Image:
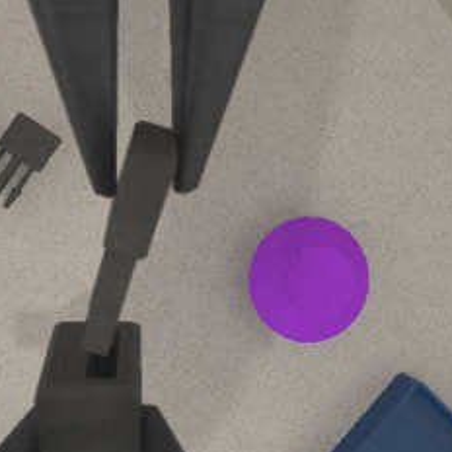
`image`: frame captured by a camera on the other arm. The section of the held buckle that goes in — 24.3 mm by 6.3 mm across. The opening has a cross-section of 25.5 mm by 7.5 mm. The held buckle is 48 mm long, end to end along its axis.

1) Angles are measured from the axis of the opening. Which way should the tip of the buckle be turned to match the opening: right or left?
Right

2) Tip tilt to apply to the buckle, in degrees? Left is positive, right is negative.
-16°

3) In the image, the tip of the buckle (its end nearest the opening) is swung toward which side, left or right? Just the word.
left

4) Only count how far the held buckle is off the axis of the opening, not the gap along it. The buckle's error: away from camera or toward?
Toward the camera.

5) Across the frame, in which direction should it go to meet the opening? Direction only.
right

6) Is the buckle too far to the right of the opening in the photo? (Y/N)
N

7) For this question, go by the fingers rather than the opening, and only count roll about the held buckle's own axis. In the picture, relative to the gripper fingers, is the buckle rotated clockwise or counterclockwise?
It's rotated clockwise.

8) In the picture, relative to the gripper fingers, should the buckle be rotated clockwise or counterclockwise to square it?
It should be rotated counterclockwise.

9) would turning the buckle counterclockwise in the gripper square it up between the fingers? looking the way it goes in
yes

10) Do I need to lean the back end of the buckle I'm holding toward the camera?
No.
